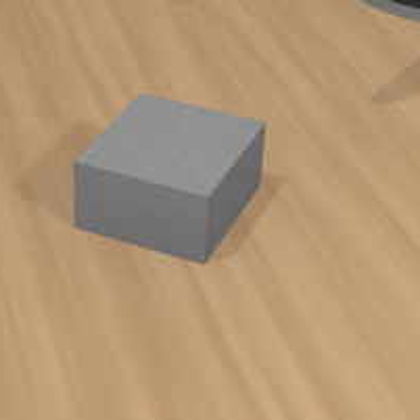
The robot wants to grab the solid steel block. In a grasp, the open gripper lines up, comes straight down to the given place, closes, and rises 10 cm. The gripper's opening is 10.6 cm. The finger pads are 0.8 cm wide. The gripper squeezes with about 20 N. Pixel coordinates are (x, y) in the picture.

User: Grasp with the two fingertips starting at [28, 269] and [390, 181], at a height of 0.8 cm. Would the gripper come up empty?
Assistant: Yes.
